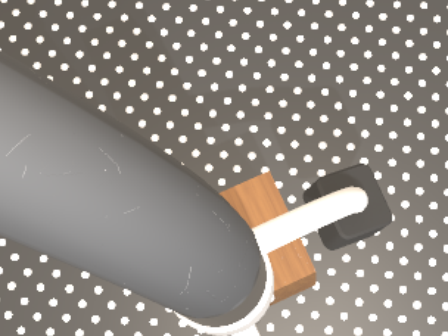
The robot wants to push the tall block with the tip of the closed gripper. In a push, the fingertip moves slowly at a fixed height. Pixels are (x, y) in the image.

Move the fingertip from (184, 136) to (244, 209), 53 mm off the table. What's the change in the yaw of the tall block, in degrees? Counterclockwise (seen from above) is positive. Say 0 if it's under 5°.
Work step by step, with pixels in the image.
In the image, it goes mostly down.
The center of mass is at (268, 241). Projected to the push's height, it's at (267, 237).
The push's line passes through the center of mass.
Pushing down, through the center of mass, slides it with almost no turn.
Answer: 0
